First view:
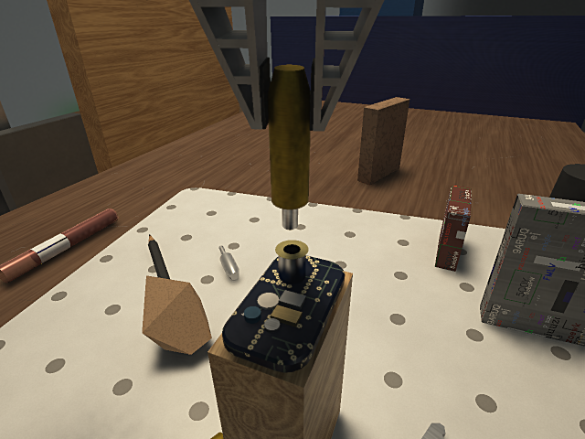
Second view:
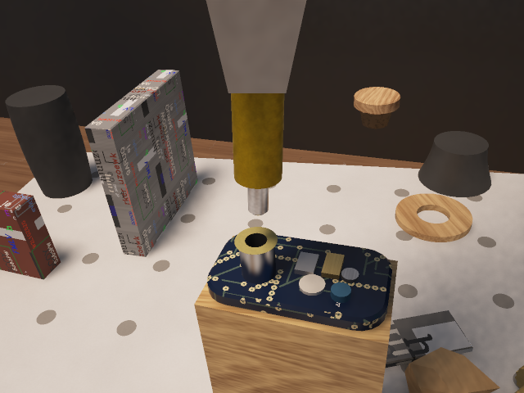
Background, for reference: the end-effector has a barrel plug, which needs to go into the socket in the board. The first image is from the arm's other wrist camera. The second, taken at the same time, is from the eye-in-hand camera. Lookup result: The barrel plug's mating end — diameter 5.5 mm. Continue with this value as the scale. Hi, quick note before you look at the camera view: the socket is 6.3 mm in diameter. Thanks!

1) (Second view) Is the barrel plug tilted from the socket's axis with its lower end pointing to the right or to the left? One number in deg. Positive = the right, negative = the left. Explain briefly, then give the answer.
Lower end at (258, 211)
30 mm back along its center line: (257, 105)
If it were straight, that would be at (249, 106)
The difference has a component of 8.6 px to the right
At about 4.32 px/mm, that's 8.6 / 4.32 = 2.0 mm
Its top leans asin(2.0 / 30) = 4° that way, so its lower end points to the left
Answer: -4
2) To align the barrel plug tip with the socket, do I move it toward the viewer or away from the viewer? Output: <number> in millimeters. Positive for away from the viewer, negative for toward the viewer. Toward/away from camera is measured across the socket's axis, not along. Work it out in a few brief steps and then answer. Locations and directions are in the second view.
The second view: lower end at (258, 211), socket at (256, 240)
The first view: lower end at (290, 227), socket at (291, 249)
Let g be the gap along the axis, d the offset away from the second view's camera, and s the offset to the right in the second view
s ≈ 1.3 mm
In the second view it looks 7.6 mm out along the axis: 0.77 g + 0.64 d = 7.6
In the first view it looks -0.5 mm across the axis (right is positive): 1.0 d - 0.03 s = -0.5
Solving: g = 10.3 mm, d = -0.5 mm
Answer: 0.5
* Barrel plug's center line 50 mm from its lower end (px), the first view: (289, 75)
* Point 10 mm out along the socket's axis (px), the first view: (291, 225)
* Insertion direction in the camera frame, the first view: [0.01, 0.87, 0.50]
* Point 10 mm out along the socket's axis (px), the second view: (253, 211)
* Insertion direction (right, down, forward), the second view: [0.07, 0.82, 0.56]
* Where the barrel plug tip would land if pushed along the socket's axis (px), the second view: (260, 240)
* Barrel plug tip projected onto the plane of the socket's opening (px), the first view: (290, 251)
